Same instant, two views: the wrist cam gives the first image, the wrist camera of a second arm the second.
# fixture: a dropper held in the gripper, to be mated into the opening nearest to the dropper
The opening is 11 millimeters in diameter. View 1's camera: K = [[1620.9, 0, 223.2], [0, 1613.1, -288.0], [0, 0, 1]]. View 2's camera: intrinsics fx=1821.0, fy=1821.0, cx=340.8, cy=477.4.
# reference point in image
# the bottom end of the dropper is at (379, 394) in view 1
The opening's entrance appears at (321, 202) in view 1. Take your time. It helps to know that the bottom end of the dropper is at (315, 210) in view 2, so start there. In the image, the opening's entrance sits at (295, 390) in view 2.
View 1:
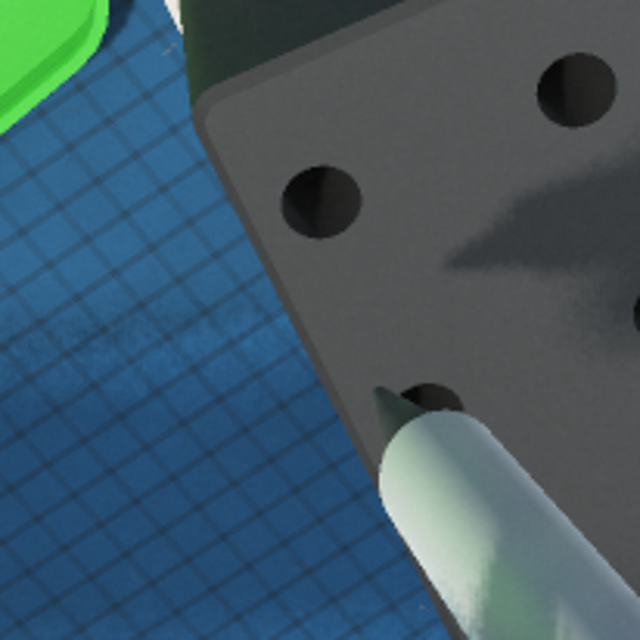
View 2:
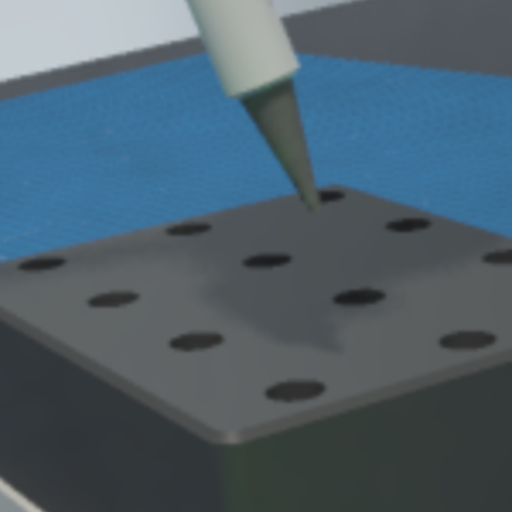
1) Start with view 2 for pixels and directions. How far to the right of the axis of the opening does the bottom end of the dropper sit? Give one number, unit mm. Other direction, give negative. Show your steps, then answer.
Tip at (315, 210), opening at (295, 390)
Gap along the axis ≈ 31.5 mm
Pushed straight in, it lands at (331, 380)
Its miss has a component of 36.8 px to the right
Scale that way ≈ 5.59 px/mm
Offset = 36.8 / 5.59 = 6.6 mm
Answer: 6.6
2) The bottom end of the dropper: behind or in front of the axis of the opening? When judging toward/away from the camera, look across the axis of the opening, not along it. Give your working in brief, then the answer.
View 2: tip at (315, 210), opening at (295, 390)
View 1: tip at (379, 394), opening at (321, 202)
Let g be the gap along the axis, d the offset away from view 2's camera, and s the offset to the right in view 2
s ≈ 6.6 mm
In view 2 it looks 30.7 mm out along the axis: 0.94 g + 0.35 d = 30.7
In view 1 it looks 1.1 mm across the axis (right is positive): 0.95 d - 0.32 s = 1.1
Solving: g = 31.4 mm, d = 3.4 mm
Answer: Behind
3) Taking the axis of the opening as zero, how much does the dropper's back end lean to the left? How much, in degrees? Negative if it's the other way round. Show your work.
Tip at (315, 210)
30 mm back along its center line: (247, 46)
If it were straight, that would be at (300, 34)
The difference has a component of 53.3 px to the left
At about 5.98 px/mm, that's 53.3 / 5.98 = 8.9 mm
Its back end leans asin(8.9 / 30) = 17° that way, so its tip points to the right
Answer: 17
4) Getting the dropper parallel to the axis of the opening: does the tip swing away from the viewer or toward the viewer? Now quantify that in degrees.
Away, 5 degrees
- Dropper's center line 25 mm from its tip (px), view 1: (445, 481)
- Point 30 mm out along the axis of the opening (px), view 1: (355, 336)
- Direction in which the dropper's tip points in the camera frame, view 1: [-0.18, 0.06, 0.98]
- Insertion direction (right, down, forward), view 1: [-0.07, -0.23, 0.97]
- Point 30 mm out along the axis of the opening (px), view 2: (279, 227)
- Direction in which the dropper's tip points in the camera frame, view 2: [0.38, 0.88, 0.30]
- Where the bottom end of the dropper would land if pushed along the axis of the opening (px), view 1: (340, 247)
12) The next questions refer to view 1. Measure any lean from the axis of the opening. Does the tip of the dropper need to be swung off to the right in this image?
Yes.
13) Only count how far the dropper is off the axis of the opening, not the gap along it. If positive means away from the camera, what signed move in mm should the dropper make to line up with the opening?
-7.3 mm
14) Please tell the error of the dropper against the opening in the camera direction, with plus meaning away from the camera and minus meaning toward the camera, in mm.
+7.3 mm
